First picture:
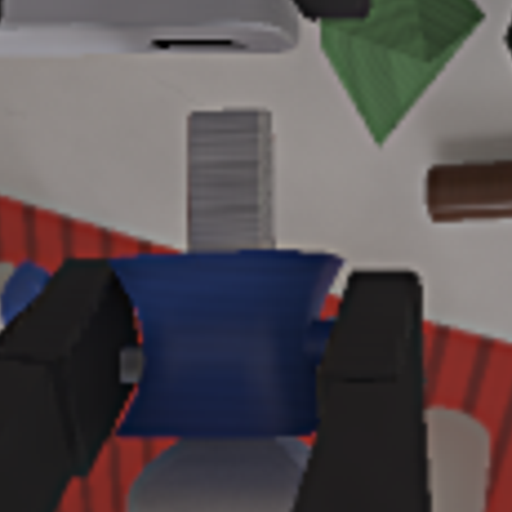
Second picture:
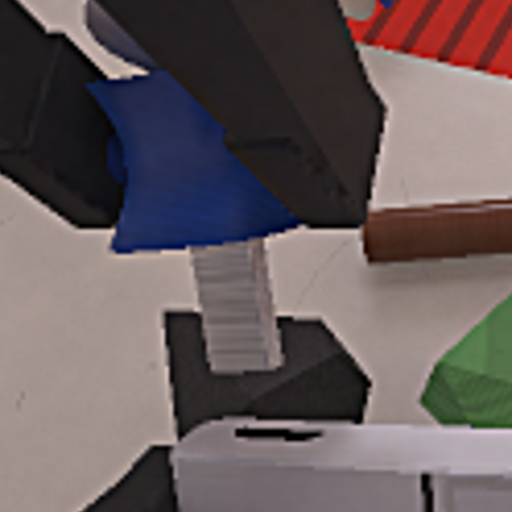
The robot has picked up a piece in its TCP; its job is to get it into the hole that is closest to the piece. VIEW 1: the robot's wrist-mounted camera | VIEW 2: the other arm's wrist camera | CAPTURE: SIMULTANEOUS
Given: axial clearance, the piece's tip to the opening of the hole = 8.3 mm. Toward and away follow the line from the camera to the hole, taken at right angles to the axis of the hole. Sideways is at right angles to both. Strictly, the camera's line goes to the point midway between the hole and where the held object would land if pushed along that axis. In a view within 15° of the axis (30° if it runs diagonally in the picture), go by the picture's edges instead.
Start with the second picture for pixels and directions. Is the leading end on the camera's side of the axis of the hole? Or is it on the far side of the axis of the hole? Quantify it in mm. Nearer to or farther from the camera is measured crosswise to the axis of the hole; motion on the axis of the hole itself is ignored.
far side, 3.0 mm

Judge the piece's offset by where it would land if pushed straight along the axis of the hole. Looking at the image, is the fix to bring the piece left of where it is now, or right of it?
The fix is to bring it right.

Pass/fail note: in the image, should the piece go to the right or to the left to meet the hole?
To the right

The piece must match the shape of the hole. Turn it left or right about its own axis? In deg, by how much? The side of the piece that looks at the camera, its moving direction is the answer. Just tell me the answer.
right, 4°

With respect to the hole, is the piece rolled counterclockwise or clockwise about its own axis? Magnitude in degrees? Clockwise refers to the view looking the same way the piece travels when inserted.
clockwise, 4°

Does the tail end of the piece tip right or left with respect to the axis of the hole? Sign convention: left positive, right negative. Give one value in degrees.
5

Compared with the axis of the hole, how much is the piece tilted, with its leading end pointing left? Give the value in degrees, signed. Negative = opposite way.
-5

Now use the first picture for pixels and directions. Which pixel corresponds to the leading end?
(226, 111)

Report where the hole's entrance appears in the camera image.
(194, 44)

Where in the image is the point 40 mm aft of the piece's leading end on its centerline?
(235, 441)

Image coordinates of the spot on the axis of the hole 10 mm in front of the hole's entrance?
(189, 124)

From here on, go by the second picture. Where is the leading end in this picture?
(243, 369)

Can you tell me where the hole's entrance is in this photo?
(276, 434)

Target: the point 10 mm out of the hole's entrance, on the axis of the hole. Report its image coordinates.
(268, 359)

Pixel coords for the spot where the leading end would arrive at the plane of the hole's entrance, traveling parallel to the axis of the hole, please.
(250, 429)

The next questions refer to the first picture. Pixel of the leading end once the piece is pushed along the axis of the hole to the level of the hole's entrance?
(231, 45)
